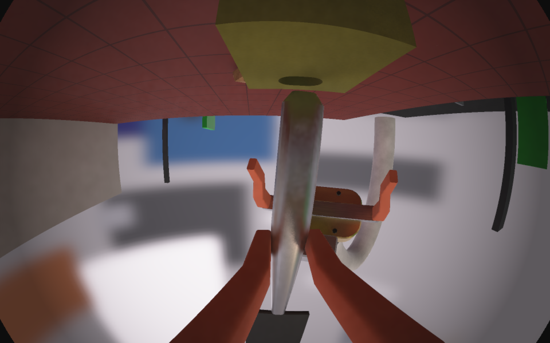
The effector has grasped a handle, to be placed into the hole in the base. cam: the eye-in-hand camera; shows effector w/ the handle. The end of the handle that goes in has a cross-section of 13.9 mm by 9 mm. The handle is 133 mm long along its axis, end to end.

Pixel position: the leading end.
(303, 93)

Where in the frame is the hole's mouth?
(300, 81)

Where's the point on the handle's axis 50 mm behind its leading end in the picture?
(289, 236)

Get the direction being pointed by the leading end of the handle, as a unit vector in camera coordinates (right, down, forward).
[0.09, -0.98, -0.15]

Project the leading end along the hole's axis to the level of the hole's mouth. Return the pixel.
(303, 79)

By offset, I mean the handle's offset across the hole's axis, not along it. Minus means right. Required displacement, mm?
1.1 mm

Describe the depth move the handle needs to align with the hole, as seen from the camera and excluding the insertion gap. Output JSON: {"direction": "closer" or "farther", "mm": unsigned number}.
{"direction": "farther", "mm": 2.7}

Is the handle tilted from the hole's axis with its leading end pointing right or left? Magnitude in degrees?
Right, 4 deg

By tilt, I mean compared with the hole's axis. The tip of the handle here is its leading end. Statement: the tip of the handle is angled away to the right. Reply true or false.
true
